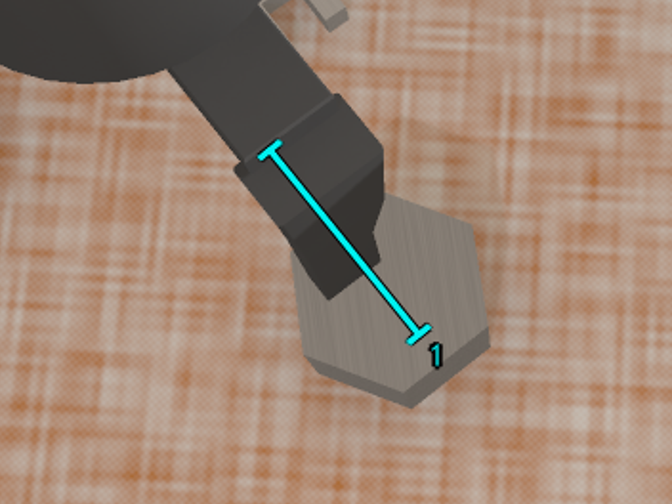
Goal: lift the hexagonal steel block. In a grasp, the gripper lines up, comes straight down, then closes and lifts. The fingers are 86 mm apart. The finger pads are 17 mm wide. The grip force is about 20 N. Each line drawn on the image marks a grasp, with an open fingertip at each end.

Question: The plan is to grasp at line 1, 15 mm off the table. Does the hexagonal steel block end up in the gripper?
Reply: No
